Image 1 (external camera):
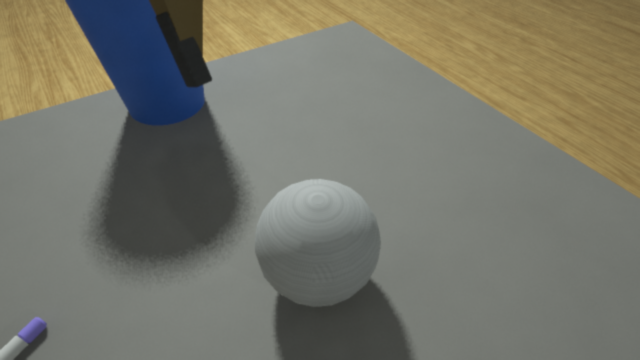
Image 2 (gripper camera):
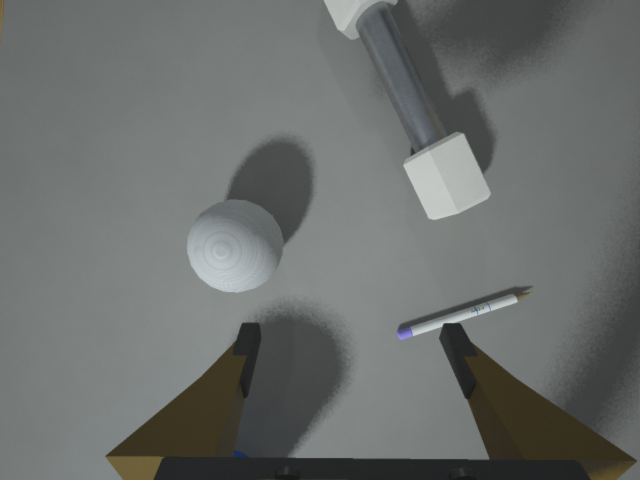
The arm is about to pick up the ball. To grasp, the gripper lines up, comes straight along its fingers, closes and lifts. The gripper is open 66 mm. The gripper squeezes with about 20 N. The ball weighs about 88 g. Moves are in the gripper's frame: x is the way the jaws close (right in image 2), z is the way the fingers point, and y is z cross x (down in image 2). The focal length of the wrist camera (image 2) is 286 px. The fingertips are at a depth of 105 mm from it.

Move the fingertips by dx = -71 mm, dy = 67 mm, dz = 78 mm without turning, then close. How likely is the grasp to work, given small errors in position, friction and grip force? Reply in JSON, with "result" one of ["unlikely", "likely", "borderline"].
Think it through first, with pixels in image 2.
Open fingertips: (193, 312) and (283, 312)
Their height above the table: 34 mm
Way in: clear.
Between the pads: nothing. They close 16 mm to the side of it.
Answer: {"result": "unlikely"}
